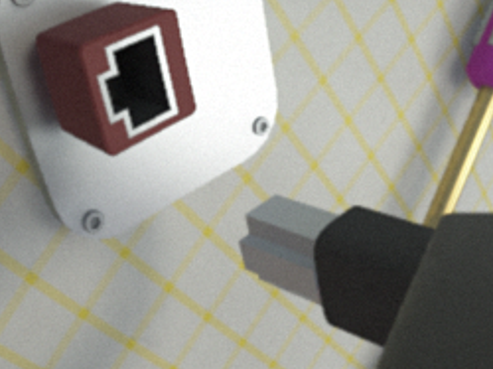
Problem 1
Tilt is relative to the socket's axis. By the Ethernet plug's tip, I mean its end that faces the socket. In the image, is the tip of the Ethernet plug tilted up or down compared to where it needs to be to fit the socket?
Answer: down

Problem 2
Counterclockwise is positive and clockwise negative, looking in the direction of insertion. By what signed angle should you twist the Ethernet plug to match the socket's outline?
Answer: +3°

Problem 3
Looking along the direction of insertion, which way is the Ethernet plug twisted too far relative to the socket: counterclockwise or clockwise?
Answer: clockwise

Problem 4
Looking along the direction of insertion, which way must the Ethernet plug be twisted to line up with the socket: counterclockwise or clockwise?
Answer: counterclockwise

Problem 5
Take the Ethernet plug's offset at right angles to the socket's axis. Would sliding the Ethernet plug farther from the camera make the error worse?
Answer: Yes

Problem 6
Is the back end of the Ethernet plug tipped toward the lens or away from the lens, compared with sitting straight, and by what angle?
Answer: Away from the lens, 4°

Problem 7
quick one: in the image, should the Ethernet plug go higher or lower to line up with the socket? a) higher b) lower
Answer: a
